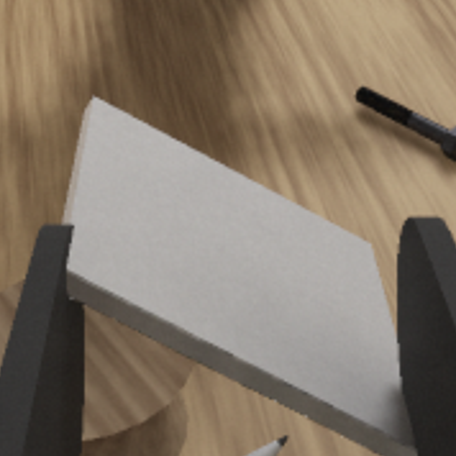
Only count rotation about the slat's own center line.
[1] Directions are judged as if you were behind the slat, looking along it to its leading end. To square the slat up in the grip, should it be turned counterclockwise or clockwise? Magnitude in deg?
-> counterclockwise, 31 degrees
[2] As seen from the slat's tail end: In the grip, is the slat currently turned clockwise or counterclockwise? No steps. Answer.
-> clockwise
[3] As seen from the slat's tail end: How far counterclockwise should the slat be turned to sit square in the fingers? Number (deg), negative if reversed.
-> 31
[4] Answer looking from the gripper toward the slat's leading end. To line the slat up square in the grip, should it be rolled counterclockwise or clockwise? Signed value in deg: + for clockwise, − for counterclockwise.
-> -31
